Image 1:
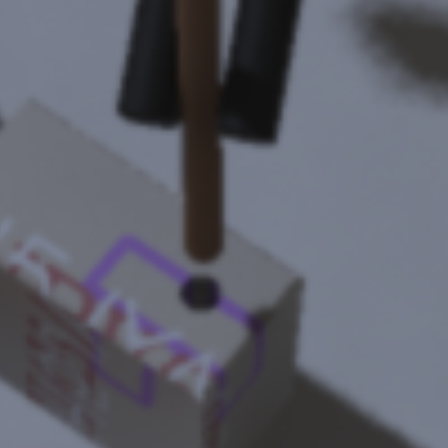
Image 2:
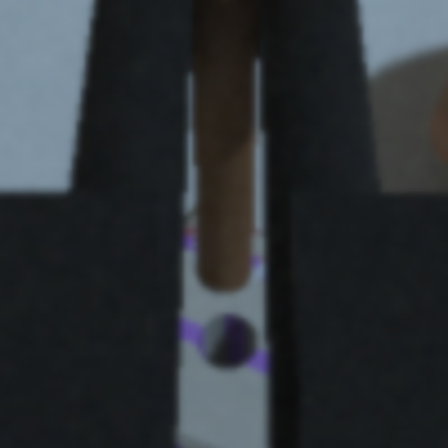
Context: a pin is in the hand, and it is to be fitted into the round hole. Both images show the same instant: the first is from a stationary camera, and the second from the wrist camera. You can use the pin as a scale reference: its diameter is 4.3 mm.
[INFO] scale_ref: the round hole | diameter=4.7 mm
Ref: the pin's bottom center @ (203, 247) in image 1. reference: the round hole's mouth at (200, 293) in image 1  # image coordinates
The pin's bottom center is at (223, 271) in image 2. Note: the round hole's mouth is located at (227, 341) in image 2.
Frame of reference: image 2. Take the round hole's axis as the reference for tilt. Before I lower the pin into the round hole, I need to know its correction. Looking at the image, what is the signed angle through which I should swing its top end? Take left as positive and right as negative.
2°
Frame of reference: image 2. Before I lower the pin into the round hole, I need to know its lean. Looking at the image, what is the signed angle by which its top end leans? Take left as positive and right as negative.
-2°
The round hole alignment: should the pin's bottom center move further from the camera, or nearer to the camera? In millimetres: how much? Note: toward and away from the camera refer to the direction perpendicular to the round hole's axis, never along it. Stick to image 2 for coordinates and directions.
0 mm
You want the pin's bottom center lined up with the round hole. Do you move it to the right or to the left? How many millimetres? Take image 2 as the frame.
0 mm
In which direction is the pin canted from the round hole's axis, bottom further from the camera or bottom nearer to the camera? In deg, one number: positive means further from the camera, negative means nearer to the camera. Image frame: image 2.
-1
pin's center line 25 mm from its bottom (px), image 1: (201, 133)
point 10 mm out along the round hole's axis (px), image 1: (203, 249)
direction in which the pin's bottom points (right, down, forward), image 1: [-0.03, 0.56, 0.83]
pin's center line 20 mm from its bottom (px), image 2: (225, 109)
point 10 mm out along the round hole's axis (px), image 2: (224, 274)
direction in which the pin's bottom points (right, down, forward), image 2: [-0.01, 0.70, 0.71]
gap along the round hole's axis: 11 mm
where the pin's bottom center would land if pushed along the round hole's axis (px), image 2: (227, 341)
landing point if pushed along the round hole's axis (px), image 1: (201, 293)
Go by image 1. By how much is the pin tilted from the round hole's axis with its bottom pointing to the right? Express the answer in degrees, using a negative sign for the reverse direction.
2
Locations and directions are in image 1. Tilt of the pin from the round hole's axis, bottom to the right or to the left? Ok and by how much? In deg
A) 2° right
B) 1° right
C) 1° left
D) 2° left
A
